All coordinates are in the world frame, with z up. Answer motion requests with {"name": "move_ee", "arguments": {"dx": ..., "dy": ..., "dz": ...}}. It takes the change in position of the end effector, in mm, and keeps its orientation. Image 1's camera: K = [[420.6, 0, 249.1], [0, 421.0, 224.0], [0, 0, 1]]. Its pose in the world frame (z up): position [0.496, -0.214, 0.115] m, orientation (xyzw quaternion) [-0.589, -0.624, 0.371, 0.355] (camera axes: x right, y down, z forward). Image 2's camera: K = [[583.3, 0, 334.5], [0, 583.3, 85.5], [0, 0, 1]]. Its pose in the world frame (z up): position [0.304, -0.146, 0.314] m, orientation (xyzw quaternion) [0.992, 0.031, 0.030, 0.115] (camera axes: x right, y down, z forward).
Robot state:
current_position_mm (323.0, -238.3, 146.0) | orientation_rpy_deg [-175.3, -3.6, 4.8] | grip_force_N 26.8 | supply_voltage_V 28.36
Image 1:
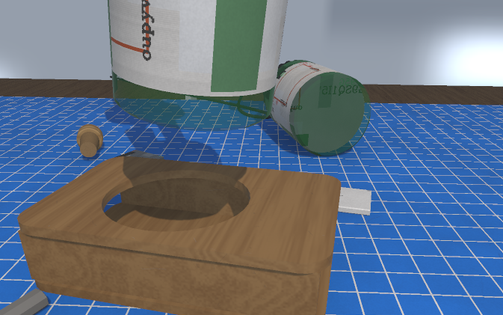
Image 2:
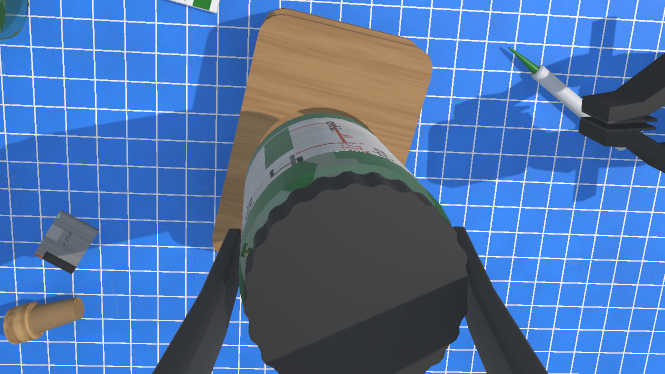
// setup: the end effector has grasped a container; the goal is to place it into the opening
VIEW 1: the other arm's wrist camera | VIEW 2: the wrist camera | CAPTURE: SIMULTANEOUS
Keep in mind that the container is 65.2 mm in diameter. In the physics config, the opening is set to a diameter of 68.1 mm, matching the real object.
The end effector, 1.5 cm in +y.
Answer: {"name": "move_ee", "arguments": {"dx": 0.0, "dy": 15.0, "dz": 0.0}}

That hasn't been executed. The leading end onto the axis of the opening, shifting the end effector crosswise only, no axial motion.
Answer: {"name": "move_ee", "arguments": {"dx": 1.4, "dy": -10.0, "dz": 0.0}}
